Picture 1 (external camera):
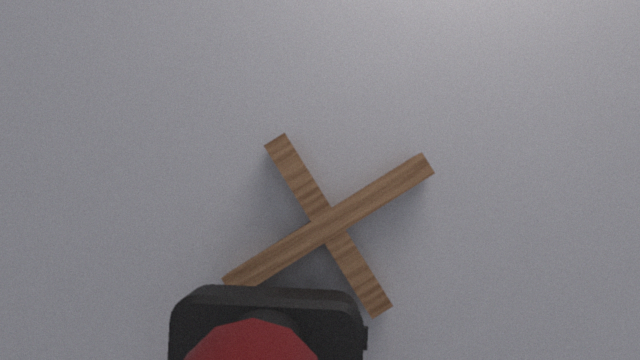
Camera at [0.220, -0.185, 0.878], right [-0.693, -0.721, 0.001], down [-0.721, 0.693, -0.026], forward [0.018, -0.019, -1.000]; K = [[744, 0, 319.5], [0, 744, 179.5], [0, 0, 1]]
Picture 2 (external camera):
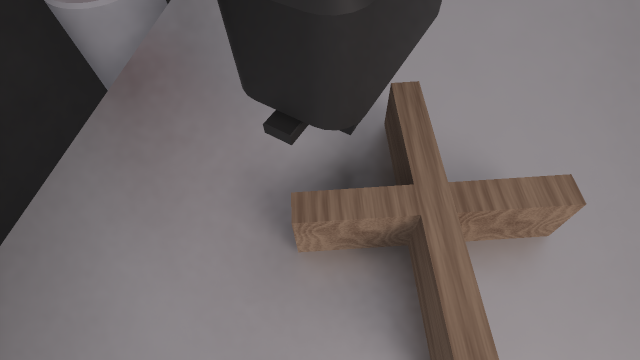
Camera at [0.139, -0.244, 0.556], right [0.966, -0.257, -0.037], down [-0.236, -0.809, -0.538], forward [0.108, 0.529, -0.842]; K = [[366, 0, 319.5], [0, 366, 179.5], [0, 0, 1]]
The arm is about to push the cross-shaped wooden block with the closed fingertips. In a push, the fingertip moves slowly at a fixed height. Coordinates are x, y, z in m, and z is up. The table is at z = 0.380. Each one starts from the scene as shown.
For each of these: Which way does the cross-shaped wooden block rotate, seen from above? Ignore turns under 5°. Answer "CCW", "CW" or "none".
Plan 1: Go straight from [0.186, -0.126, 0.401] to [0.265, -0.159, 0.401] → CW
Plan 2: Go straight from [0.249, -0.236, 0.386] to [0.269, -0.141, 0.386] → CCW
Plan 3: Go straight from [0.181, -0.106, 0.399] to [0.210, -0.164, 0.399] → CW
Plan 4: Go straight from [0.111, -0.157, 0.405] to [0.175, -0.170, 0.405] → none
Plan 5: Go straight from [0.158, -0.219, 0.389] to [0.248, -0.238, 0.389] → CCW
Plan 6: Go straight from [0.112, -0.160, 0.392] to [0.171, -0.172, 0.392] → none
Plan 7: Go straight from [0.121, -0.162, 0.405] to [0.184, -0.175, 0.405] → none
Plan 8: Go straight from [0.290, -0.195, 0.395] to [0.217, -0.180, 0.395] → none
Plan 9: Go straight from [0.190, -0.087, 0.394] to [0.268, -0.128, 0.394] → CW
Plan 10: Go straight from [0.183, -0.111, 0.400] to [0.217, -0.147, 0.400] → CW
